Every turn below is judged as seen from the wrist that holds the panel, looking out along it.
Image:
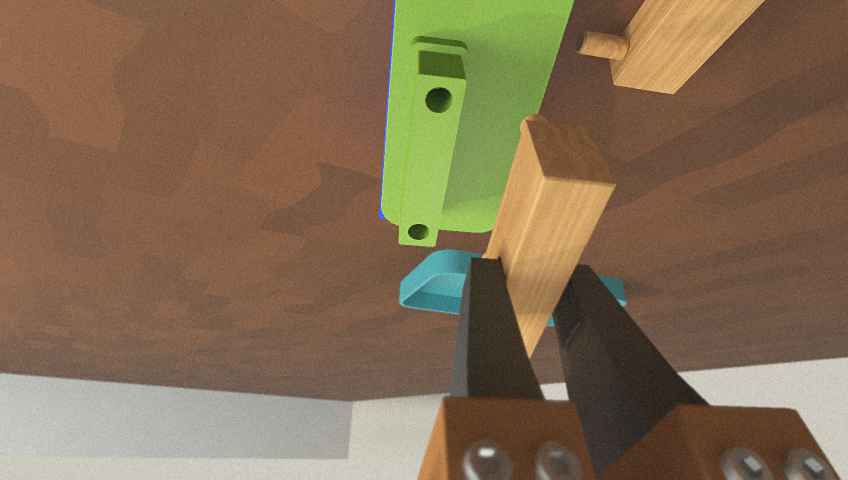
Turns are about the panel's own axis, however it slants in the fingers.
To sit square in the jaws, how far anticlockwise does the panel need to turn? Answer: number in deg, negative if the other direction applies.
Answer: 0
